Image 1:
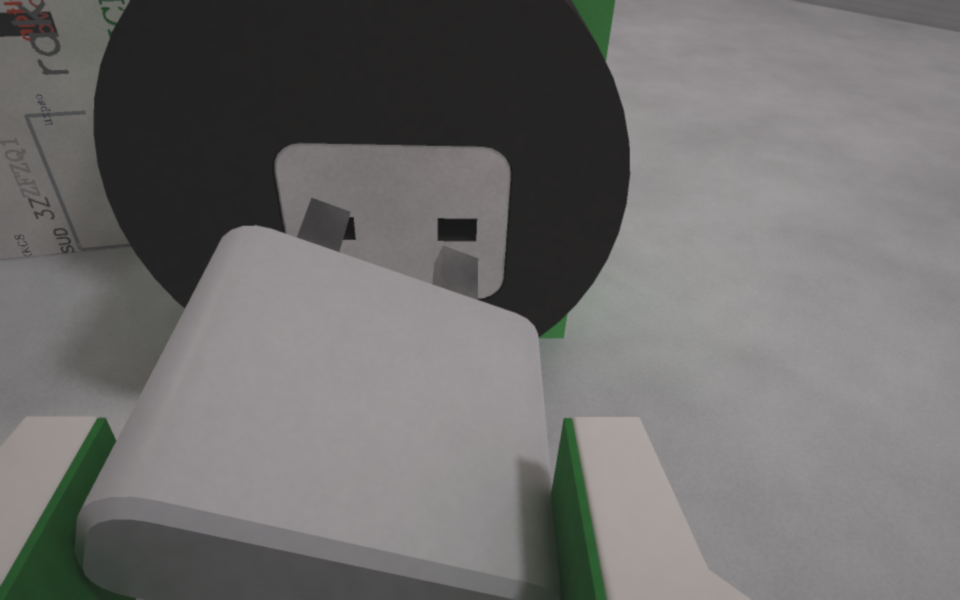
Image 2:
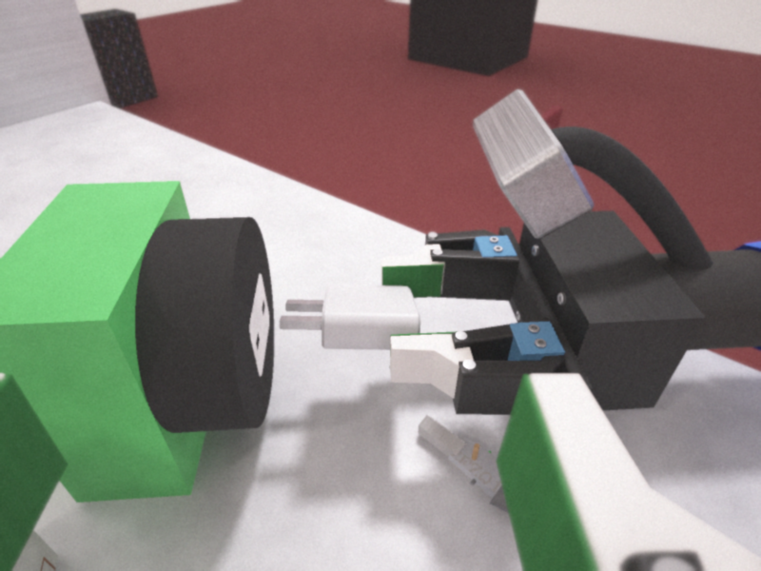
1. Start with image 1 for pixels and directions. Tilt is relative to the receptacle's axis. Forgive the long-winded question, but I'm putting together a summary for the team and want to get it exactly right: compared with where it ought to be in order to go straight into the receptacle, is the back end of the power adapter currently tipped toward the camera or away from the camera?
Away

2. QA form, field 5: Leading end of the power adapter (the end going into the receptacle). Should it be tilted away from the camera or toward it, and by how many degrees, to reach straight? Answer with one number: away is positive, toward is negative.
4°

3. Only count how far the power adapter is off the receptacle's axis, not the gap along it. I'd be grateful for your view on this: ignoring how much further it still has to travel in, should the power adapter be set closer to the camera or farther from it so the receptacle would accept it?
farther

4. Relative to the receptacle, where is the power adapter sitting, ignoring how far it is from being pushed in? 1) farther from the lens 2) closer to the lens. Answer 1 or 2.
2

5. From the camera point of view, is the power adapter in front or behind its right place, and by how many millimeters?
In front, 5.2 mm

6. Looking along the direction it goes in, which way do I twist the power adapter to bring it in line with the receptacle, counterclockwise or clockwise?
Twist it 22° counterclockwise.

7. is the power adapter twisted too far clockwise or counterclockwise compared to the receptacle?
clockwise

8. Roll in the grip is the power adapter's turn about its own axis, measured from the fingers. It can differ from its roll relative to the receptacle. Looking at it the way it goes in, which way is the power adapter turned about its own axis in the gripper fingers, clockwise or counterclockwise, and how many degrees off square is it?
22° clockwise

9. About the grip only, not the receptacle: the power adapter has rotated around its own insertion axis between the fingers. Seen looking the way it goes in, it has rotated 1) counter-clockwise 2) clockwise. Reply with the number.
2
